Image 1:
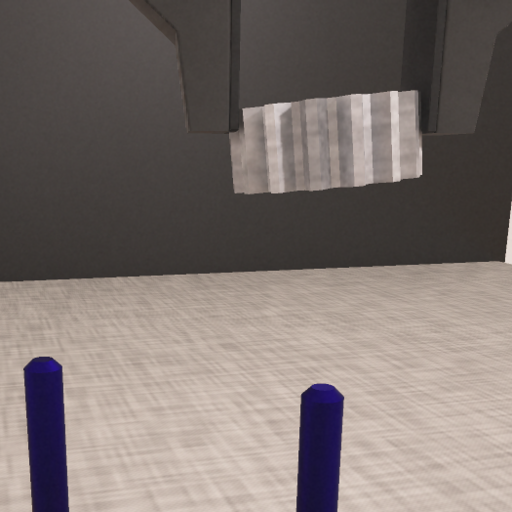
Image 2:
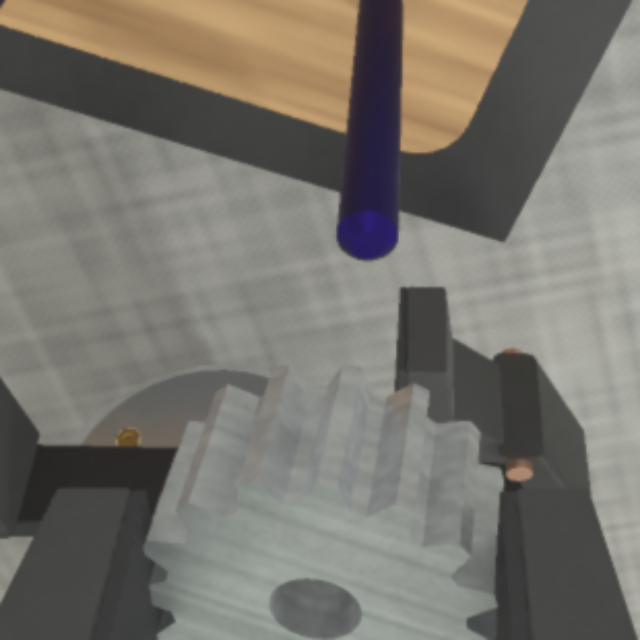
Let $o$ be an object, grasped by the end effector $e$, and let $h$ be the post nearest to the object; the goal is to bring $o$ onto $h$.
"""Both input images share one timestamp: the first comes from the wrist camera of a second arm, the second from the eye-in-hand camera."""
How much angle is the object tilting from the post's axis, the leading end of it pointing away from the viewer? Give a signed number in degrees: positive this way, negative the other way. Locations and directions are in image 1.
1.2
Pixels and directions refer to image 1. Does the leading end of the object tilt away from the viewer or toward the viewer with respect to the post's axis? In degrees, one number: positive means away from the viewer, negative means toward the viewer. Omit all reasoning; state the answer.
1.2
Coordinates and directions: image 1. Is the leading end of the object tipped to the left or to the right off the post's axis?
right
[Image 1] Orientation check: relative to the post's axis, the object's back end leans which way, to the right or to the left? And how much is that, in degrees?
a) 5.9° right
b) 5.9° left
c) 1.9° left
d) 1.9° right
b
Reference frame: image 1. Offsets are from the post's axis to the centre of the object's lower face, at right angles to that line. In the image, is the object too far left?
Yes
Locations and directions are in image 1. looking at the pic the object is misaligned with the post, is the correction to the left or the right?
to the right
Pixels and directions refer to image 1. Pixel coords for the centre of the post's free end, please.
(322, 386)
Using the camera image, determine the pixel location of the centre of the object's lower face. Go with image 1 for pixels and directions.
(326, 183)
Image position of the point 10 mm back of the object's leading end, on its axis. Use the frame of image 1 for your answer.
(322, 121)
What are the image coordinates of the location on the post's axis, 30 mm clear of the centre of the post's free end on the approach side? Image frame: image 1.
(331, 218)
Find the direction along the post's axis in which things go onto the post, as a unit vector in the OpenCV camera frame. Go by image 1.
[-0.01, 0.97, 0.26]
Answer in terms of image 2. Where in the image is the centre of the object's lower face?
(340, 485)
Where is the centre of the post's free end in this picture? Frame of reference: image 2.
(366, 245)
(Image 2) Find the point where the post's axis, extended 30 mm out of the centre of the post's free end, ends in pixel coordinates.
(355, 438)
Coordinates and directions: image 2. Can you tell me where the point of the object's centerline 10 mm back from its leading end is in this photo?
(321, 579)
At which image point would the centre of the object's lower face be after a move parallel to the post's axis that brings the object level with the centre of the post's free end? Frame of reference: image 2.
(357, 244)
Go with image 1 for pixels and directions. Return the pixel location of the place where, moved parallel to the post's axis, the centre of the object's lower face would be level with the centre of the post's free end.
(316, 386)
